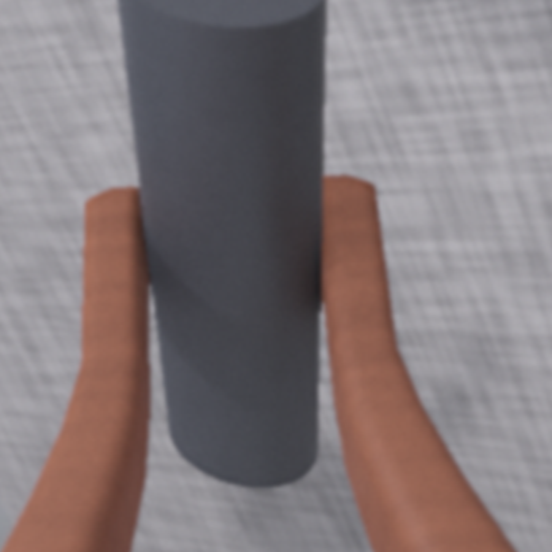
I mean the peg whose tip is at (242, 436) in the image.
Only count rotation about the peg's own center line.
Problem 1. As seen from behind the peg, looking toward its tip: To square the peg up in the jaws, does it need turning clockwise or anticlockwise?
anticlockwise
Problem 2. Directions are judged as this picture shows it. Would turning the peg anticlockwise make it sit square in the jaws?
yes
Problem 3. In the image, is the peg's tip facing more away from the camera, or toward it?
away
